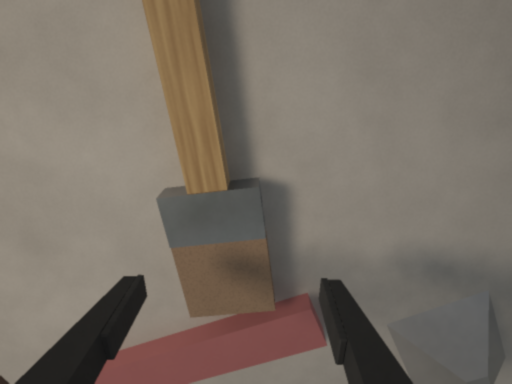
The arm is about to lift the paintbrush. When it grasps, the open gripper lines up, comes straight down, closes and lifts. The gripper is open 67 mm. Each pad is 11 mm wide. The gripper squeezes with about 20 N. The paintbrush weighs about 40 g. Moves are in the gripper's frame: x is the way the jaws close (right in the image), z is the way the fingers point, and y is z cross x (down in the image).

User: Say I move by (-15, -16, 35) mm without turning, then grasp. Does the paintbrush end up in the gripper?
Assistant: Yes
